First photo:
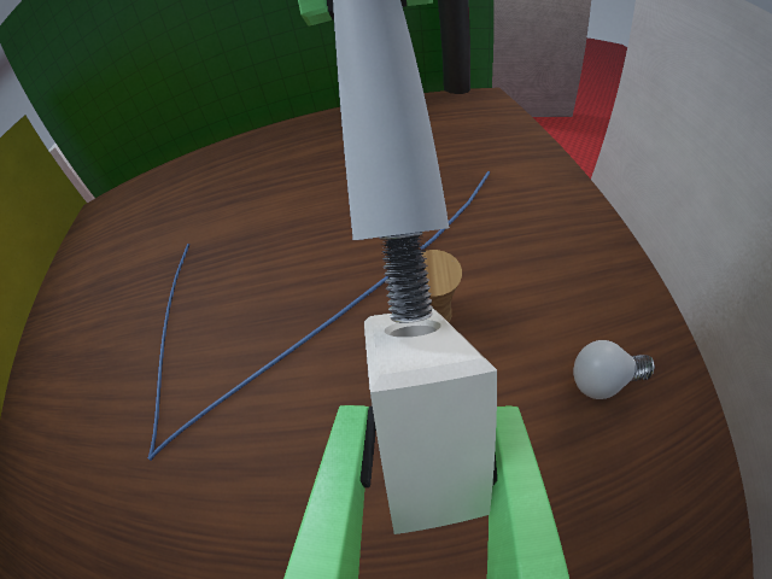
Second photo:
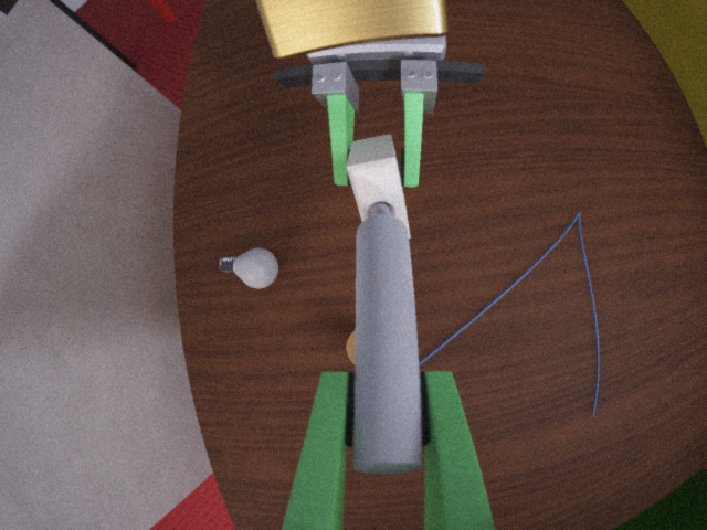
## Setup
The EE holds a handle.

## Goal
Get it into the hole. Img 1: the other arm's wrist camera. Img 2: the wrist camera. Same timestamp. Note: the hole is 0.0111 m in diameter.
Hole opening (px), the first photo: (412, 327)
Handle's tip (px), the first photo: (411, 317)
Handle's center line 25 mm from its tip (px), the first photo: (397, 205)
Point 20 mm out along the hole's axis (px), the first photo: (403, 242)
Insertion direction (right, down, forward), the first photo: [0.12, 0.98, 0.17]
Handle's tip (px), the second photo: (381, 212)
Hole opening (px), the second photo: (381, 213)
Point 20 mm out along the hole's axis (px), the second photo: (381, 238)
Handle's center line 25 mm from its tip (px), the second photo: (382, 245)
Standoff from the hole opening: 3.2 mm
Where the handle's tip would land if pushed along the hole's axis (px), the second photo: (381, 208)
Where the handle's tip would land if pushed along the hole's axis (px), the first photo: (413, 330)
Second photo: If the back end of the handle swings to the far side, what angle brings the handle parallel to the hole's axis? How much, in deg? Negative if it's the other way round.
0
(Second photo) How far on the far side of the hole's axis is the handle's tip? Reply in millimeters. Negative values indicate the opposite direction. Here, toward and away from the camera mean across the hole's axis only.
-2.4
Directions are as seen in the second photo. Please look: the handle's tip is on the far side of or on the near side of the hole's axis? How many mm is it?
2.4 mm to the near side
